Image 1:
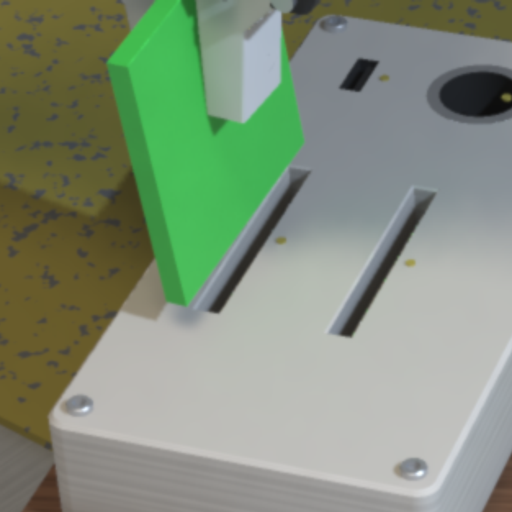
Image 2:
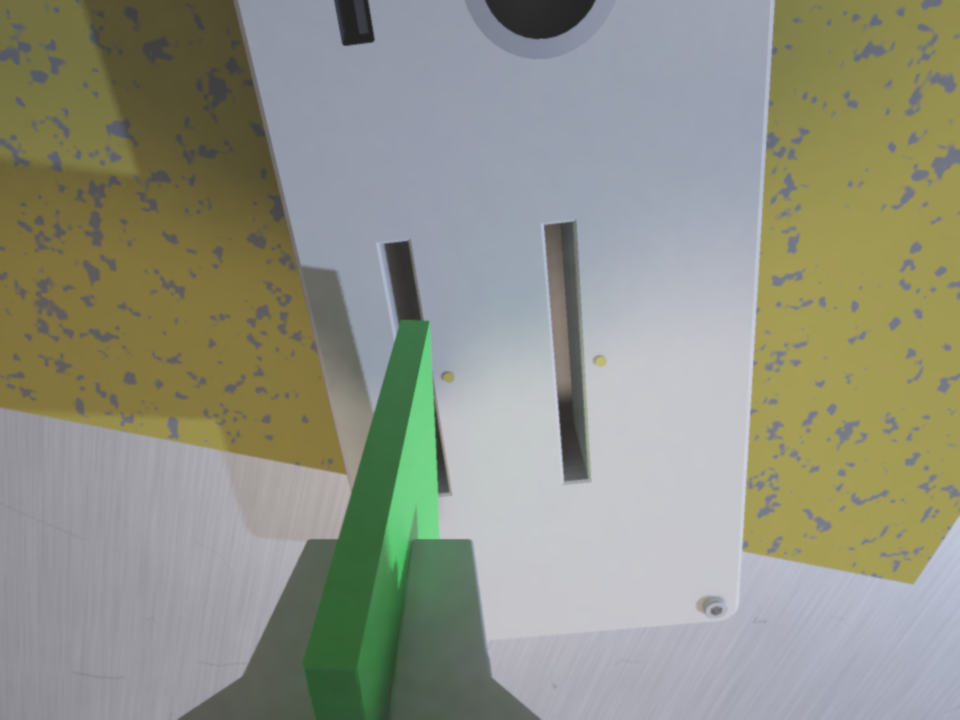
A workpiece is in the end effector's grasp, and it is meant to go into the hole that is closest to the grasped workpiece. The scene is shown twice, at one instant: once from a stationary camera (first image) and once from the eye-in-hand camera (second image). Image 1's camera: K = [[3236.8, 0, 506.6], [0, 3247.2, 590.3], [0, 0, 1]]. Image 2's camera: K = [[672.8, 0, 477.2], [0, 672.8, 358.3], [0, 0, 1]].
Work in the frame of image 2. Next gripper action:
Swing the workpiece's tail end 8 degrees toward the viewer, pivoting on its leading end. Roll it 7 degrees anticlockwise, as seen from its tail end. Shift the workpiece 2.8 mm to the left and 7.8 mm toward the viewer. Then slide it straight in.
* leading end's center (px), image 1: [237, 221]
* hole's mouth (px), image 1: [254, 236]
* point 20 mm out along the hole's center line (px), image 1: [246, 150]
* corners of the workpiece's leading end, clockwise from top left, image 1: [285, 139], [304, 143], [186, 307], [166, 302]
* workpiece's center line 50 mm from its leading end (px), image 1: [190, 10]
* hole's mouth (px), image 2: [417, 380]
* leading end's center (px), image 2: [422, 447]
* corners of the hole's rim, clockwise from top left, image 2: [379, 244], [408, 241], [449, 494], [425, 496]
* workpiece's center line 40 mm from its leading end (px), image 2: [385, 663]
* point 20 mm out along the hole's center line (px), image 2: [406, 440]
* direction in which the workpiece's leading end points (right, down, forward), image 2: [0.04, -0.53, 0.85]
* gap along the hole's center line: 9.3 mm
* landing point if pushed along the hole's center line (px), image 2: [426, 420]
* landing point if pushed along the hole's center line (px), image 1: [240, 261]
